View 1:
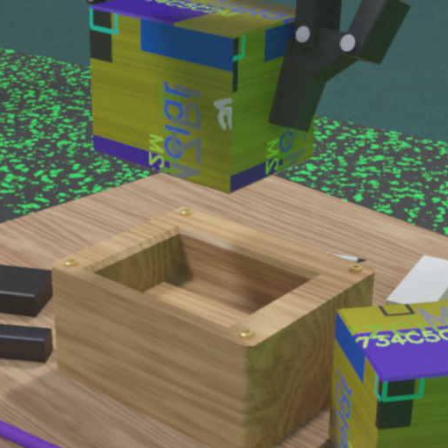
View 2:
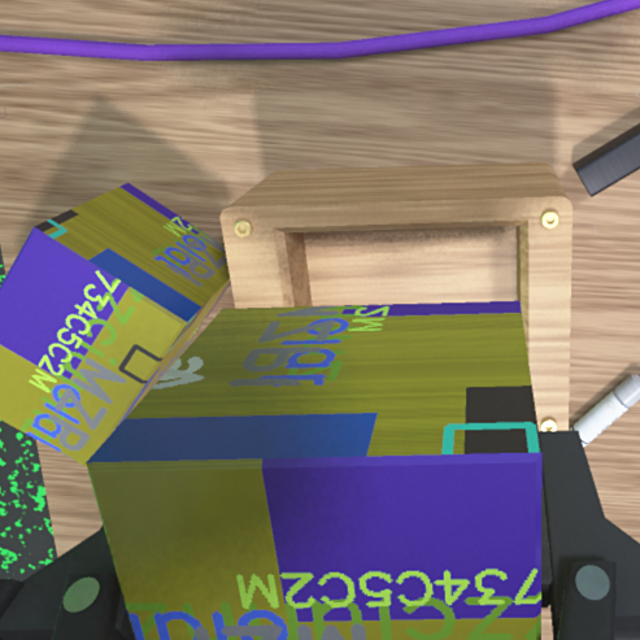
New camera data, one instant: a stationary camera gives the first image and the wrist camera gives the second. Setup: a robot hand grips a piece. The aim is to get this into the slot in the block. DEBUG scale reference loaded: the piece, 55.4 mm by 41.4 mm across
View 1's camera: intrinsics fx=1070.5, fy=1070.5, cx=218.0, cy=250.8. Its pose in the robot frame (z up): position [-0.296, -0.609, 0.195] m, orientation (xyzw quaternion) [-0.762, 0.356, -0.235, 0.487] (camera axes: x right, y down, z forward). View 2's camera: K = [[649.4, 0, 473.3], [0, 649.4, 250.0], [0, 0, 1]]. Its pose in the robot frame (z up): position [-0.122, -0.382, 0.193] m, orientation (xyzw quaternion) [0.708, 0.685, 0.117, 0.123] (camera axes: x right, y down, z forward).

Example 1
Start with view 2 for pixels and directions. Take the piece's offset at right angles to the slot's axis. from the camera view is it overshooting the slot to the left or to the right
to the left
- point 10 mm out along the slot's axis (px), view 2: [402, 332]
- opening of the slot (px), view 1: [201, 271]
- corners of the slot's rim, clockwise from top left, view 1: [90, 268], [179, 228], [312, 274], [227, 323]

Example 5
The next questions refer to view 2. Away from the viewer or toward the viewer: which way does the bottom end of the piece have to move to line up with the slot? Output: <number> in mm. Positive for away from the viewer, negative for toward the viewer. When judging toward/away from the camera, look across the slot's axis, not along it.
0.6
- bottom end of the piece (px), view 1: [202, 155]
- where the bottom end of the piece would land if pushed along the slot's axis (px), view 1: [202, 273]
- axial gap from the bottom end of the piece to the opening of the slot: 41.1 mm
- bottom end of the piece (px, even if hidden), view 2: [380, 398]
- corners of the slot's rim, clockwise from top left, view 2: [281, 235], [520, 227], [521, 387], [303, 393]
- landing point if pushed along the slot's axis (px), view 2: [402, 311]
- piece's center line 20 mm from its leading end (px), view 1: [203, 94]
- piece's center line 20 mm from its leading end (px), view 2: [363, 464]
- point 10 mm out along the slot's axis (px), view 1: [201, 243]
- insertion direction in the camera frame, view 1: [-0.01, 0.91, 0.42]

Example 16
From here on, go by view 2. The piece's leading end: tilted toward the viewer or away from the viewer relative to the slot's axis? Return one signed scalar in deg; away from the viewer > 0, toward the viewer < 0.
0
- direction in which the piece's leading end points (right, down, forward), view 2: [0.01, -0.33, 0.94]
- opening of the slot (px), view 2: [407, 314]

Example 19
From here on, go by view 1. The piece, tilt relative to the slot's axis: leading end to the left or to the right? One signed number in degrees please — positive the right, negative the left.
0

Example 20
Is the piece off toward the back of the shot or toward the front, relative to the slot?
Toward the front

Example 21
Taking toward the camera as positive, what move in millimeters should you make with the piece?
-1.5 mm
